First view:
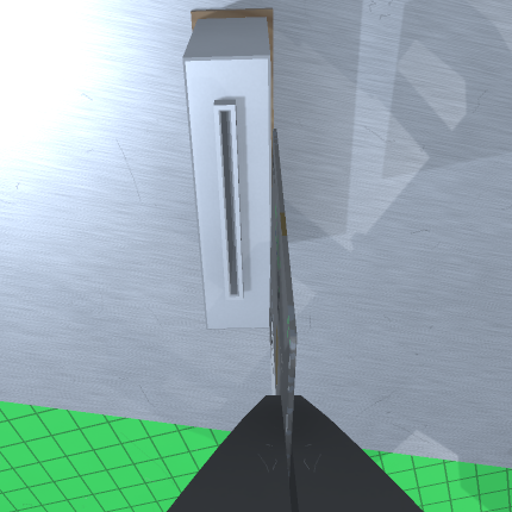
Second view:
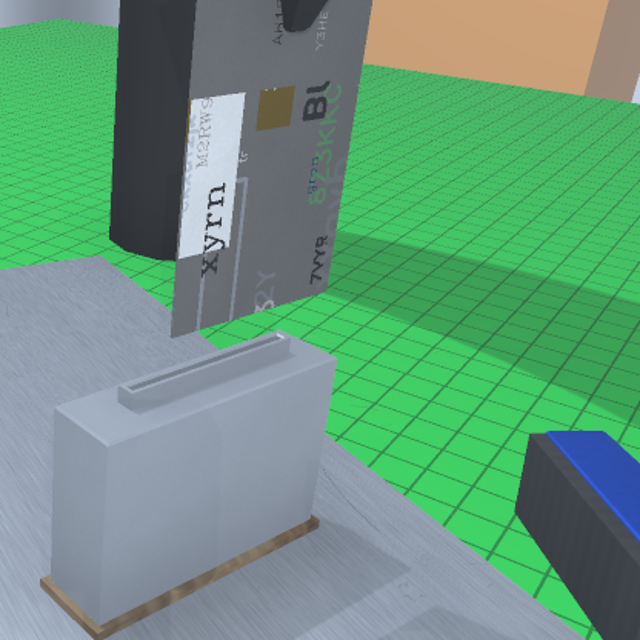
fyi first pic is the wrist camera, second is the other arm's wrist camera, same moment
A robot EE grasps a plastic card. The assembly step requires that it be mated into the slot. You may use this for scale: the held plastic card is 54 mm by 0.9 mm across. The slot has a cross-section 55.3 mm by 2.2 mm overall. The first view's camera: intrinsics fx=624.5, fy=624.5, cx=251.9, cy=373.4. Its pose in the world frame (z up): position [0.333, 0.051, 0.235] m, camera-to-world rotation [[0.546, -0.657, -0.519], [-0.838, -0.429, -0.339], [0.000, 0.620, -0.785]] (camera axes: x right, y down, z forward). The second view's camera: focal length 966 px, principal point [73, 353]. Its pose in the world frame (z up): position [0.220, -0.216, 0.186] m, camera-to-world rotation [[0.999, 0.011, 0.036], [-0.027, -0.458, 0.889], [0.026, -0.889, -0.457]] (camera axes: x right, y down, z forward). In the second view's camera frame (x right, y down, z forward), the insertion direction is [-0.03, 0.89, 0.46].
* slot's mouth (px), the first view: [229, 212]
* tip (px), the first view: [272, 233]
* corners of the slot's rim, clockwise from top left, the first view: [220, 112], [229, 112], [237, 294], [230, 295]
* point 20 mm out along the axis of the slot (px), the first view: [227, 244]
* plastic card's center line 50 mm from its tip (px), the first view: [278, 344]
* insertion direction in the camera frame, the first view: [0.00, -0.62, 0.78]
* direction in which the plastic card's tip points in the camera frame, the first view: [0.00, -0.62, 0.78]
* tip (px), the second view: [252, 313]
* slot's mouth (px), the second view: [209, 360]
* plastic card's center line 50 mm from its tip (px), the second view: [276, 117]
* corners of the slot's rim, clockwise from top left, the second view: [127, 385], [276, 334], [282, 337], [133, 389]
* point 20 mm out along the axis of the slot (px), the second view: [216, 292]
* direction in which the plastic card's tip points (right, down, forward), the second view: [-0.03, 0.89, 0.46]
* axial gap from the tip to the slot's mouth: 18 mm
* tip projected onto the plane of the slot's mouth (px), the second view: [244, 375]
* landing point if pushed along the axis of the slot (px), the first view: [270, 205]
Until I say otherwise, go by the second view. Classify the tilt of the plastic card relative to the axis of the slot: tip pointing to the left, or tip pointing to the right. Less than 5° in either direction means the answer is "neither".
neither
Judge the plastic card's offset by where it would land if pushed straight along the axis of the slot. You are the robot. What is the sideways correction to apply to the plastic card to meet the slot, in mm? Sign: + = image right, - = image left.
-10 mm
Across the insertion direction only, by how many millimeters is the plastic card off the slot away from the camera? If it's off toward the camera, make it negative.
-7 mm
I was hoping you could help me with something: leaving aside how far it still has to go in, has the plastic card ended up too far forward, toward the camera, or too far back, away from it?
forward
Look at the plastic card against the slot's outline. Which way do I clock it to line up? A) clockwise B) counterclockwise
B
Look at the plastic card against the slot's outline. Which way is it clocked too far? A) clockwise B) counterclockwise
A
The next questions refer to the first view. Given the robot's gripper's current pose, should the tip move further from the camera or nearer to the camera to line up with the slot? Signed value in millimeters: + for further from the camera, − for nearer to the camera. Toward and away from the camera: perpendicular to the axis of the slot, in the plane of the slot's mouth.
2
